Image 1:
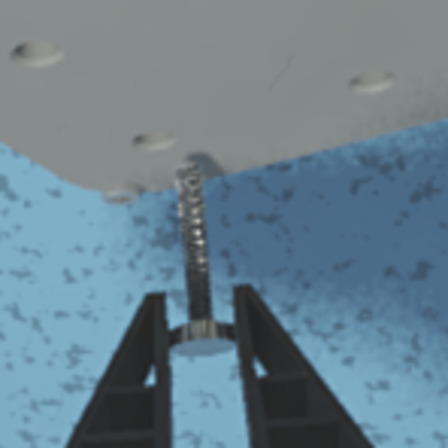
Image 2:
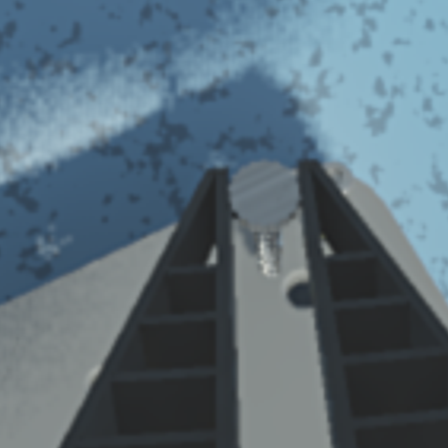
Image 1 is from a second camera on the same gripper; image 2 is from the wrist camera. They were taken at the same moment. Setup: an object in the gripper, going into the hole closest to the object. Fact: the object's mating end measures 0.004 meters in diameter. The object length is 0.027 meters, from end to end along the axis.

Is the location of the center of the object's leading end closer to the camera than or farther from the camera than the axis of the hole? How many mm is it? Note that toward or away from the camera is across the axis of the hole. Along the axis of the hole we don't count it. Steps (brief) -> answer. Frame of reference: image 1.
Image 1: leading end at [188, 167], hole at [154, 141]
Image 2: leading end at [270, 264], hole at [302, 289]
Let g be the gap along the axis, d the offset away from image 1's camera, and s the offset to the right in image 1
s ≈ 4.6 mm
In image 1 it looks 4.3 mm out along the axis: 0.92 g + 0.39 d - 0.01 s = 4.3
In image 2 it looks 4.2 mm out along the axis: 0.35 g + 0.94 d - 0.01 s = 4.2
Solving: g = 3.3 mm, d = 3.3 mm
Final answer: farther, 3.3 mm
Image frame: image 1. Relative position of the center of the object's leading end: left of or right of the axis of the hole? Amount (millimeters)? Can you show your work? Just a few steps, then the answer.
Leading end at [188, 167], hole at [154, 141]
Gap along the axis ≈ 3.3 mm
Pushed straight in, it lands at [186, 146]
Its miss has a component of 31.1 px right
Scale that way ≈ 6.79 px/mm
Offset = 31.1 / 6.79 = 4.6 mm
Final answer: right, 4.6 mm
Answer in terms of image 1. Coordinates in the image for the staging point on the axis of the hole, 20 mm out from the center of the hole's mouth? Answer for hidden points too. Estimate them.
[167, 273]
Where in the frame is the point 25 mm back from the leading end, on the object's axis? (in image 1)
[202, 331]
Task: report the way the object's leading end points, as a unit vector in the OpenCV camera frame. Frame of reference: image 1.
[-0.08, -0.91, 0.40]
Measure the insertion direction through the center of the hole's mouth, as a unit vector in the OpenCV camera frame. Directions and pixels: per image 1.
[-0.10, -0.92, 0.38]
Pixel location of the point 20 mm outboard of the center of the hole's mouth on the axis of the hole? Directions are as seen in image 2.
[298, 238]
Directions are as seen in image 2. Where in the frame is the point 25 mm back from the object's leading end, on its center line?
[264, 199]
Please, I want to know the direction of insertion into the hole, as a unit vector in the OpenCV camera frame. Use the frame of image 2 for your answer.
[0.05, 0.54, 0.84]
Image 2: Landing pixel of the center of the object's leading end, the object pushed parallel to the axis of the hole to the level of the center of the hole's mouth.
[271, 272]
